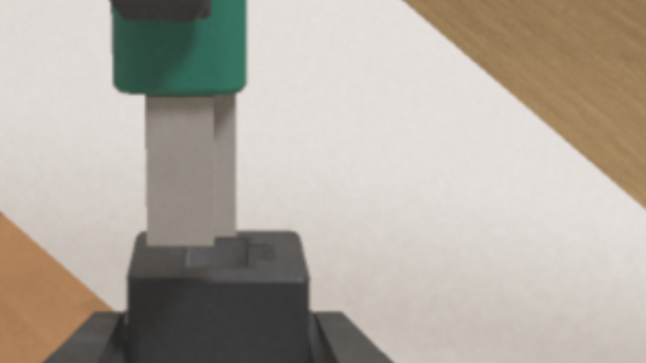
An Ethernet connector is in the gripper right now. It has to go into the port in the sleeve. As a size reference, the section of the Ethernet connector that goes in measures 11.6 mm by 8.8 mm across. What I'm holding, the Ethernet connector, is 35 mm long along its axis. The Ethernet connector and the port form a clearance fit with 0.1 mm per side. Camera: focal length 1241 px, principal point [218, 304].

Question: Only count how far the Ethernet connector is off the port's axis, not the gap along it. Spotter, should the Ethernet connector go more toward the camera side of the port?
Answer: No
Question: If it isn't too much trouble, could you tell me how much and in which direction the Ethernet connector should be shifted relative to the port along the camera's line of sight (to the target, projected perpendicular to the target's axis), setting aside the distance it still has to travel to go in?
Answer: 10.5 mm away from the camera
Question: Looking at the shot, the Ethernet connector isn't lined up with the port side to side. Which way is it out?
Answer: Left
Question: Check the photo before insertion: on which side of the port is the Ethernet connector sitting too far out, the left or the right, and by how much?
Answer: The left, 3.8 mm
